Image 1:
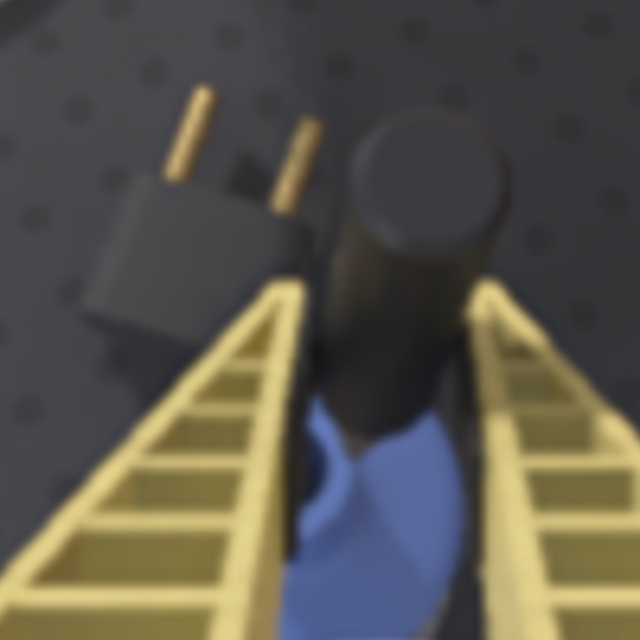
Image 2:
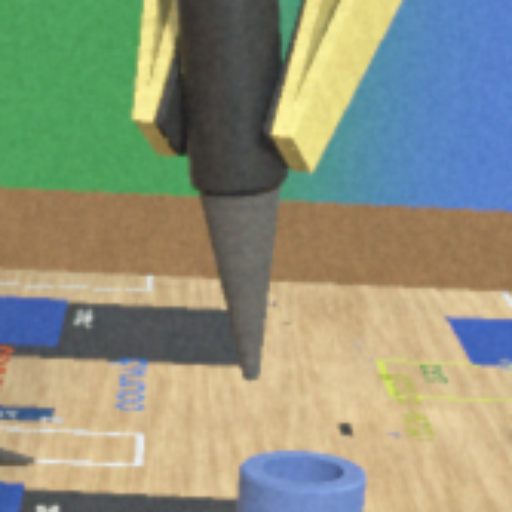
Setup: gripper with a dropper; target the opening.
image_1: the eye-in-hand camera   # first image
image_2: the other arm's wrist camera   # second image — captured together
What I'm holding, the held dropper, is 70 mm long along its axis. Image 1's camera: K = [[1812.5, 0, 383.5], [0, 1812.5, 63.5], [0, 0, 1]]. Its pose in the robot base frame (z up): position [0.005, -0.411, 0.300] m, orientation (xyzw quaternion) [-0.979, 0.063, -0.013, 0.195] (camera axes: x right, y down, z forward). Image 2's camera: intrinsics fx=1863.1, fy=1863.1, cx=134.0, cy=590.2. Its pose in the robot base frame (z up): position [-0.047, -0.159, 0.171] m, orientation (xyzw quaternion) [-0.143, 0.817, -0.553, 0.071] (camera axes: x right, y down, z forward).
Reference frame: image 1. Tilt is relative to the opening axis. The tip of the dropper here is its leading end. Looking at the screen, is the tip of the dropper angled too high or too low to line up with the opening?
Too low
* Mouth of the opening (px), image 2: (303, 469)
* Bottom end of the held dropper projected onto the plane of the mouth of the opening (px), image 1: (354, 470)
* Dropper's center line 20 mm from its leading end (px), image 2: (241, 218)
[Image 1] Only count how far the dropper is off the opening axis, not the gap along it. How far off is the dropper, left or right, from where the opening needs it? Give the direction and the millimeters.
7.8 mm right
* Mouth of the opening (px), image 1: (283, 467)
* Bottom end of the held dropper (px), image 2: (251, 378)
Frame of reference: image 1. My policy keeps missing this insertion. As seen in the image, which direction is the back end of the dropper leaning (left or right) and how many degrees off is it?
Right, 6 degrees
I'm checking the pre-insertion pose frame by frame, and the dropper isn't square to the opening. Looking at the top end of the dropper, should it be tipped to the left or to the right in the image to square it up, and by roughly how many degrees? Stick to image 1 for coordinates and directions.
To the left, about 6°
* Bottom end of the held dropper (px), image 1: (353, 452)
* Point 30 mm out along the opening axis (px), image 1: (267, 411)
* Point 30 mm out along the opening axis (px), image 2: (322, 227)
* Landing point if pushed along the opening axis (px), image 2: (246, 457)
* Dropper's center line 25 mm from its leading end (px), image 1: (375, 377)
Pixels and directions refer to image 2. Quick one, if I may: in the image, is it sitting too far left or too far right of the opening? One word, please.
left
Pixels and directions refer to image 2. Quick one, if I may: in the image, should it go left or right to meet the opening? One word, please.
right
